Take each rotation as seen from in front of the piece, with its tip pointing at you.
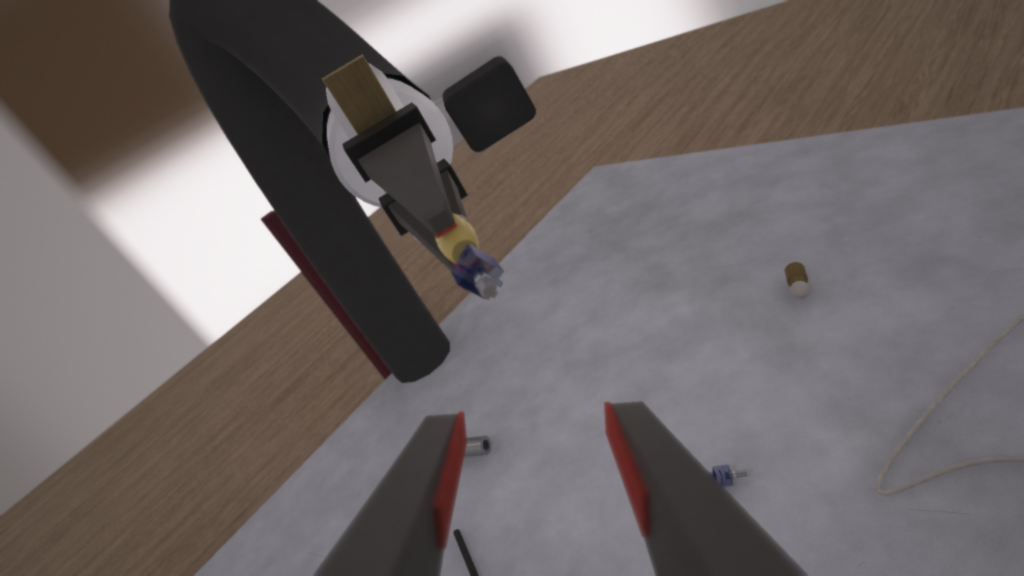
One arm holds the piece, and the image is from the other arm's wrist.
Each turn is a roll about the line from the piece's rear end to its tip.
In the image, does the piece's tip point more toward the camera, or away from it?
Toward
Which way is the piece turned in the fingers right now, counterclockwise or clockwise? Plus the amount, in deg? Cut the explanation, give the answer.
Counterclockwise, 27°
